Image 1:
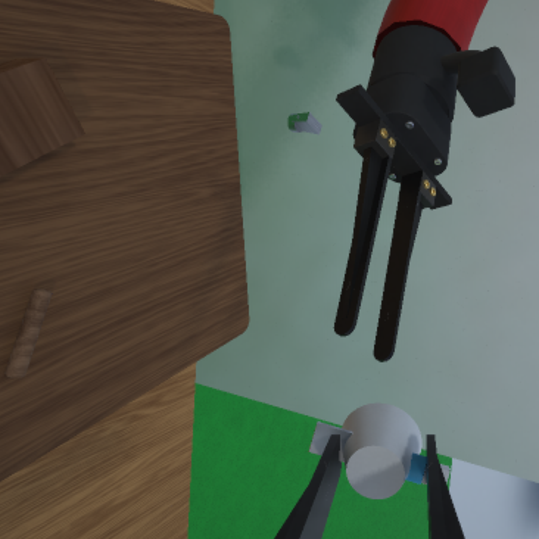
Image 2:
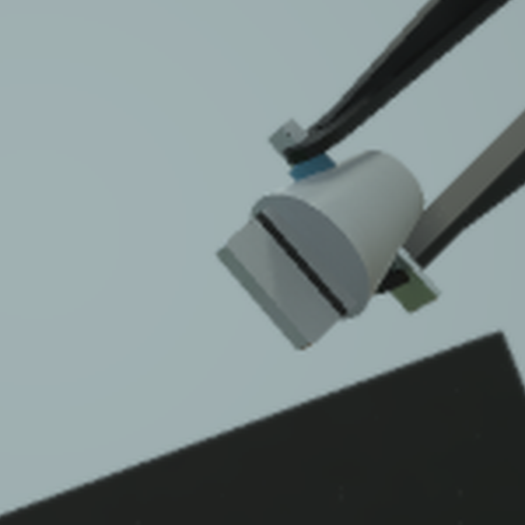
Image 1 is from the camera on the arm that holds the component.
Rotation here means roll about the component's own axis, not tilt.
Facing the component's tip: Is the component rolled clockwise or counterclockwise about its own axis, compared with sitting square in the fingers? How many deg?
Counterclockwise, 16 deg
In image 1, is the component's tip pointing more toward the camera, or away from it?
Away
